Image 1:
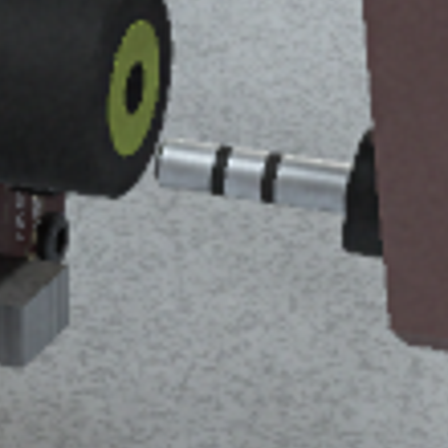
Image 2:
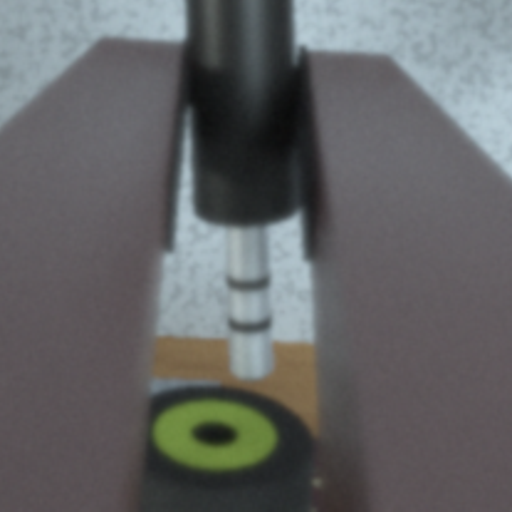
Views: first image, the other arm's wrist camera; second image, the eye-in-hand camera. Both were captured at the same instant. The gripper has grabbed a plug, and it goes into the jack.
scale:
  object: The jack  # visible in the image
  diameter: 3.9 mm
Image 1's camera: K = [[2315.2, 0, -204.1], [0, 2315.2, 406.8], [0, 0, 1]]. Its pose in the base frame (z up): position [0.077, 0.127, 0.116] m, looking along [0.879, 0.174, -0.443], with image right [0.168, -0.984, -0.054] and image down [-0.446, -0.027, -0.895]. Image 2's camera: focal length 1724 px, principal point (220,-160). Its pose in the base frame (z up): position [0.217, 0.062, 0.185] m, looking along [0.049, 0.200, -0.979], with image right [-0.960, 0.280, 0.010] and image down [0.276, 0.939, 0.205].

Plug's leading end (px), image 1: (159,161)
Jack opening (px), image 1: (134,88)
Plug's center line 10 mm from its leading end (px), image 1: (299,182)
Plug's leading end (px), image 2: (251,373)
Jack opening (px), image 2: (214,434)
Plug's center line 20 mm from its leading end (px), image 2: (243,135)
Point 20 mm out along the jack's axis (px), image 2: (229,196)
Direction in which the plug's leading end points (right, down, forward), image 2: [0.03, 0.99, 0.15]
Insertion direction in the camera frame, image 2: [-0.06, 0.98, 0.20]
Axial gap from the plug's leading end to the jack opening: 3.1 mm
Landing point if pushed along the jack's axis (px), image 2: (249,408)
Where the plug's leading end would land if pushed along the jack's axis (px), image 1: (118,155)
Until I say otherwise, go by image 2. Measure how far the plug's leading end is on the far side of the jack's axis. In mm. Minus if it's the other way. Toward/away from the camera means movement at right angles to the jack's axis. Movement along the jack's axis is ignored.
4.2
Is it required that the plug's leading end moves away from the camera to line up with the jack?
No
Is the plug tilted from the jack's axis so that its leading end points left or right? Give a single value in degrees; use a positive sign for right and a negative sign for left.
5
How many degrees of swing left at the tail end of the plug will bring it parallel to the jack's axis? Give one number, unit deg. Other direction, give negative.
-5
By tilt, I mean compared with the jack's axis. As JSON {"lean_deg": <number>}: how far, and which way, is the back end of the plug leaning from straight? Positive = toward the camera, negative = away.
{"lean_deg": -3}
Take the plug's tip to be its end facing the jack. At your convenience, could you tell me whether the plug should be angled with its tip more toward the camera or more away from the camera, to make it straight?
Away
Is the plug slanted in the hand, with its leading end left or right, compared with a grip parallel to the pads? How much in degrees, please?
Right, 5°
